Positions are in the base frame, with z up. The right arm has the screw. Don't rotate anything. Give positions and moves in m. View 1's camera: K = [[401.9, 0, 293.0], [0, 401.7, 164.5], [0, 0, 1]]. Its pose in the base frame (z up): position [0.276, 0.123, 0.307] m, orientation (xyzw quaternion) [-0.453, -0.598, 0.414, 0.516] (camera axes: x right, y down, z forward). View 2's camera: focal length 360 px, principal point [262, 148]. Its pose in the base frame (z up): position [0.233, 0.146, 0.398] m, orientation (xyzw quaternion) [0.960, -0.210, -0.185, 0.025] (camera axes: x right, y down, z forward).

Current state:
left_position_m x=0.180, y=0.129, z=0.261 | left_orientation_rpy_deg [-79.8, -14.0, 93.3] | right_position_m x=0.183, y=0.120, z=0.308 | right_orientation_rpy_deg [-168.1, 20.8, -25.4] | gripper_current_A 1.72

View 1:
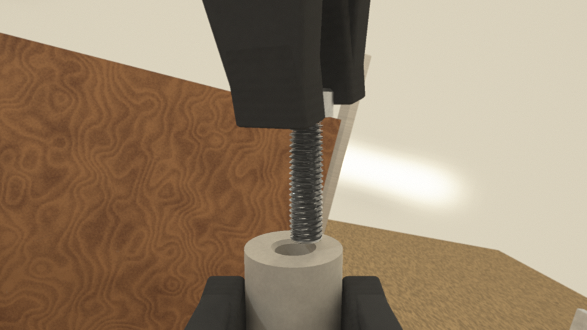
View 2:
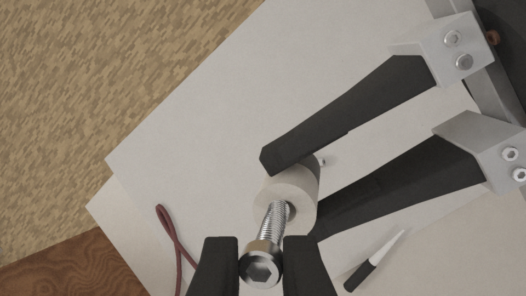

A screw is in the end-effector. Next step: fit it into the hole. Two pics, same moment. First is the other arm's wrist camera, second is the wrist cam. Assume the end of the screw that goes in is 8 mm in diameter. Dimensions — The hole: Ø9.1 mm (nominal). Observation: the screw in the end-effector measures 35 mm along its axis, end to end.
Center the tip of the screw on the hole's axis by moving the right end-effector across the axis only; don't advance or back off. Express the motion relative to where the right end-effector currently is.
x=0.000, y=-0.003, z=-0.001
